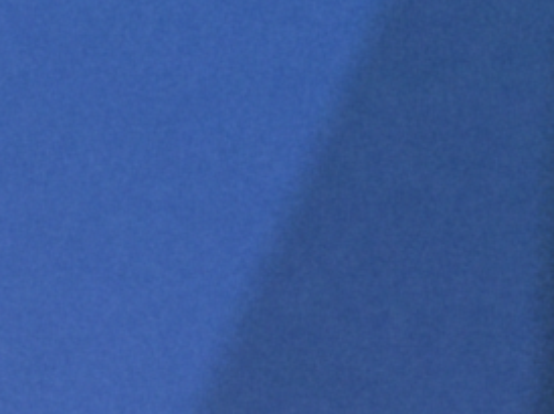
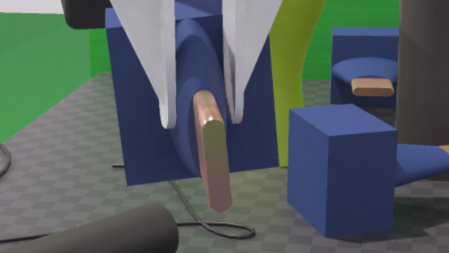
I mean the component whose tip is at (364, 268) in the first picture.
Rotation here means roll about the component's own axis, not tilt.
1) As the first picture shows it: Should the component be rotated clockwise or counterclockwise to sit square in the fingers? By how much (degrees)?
Counterclockwise, 6.0 degrees
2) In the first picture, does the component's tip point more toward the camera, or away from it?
Away
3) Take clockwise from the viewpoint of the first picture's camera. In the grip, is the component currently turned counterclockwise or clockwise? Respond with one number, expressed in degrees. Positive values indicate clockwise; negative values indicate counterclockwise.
+6.0
